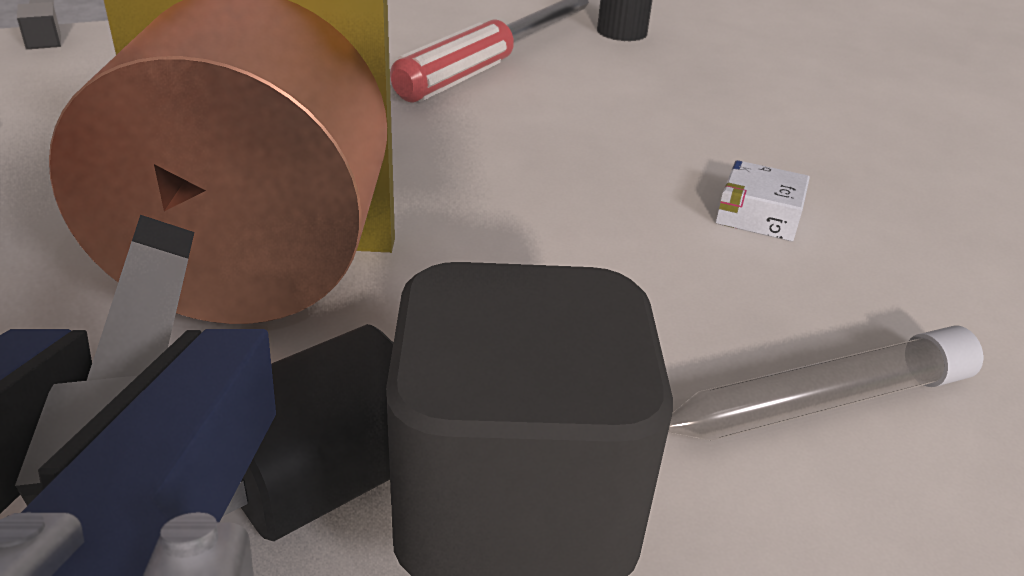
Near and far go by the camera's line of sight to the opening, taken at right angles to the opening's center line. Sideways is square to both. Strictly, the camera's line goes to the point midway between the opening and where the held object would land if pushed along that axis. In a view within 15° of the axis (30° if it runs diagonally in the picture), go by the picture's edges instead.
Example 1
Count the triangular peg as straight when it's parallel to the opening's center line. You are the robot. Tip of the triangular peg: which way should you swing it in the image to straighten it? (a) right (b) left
a

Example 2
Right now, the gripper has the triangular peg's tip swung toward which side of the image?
Left

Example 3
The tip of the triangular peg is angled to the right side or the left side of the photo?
It is angled to the left side.

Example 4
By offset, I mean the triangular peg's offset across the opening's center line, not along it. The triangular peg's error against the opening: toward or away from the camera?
Toward

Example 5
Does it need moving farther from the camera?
Yes.

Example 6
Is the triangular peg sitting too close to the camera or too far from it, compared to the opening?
Too close

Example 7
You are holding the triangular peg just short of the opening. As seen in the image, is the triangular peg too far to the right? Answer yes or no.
Yes

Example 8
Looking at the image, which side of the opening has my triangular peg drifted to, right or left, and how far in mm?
Right, 3 mm

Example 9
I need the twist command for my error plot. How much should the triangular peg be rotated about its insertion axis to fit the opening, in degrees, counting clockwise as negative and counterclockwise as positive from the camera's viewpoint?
-3°
